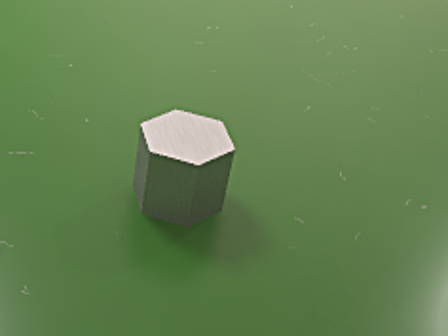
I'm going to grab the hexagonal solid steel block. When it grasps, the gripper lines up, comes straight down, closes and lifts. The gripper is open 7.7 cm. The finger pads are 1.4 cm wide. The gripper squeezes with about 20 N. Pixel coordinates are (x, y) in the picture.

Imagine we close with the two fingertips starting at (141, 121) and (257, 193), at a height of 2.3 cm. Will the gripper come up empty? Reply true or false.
false
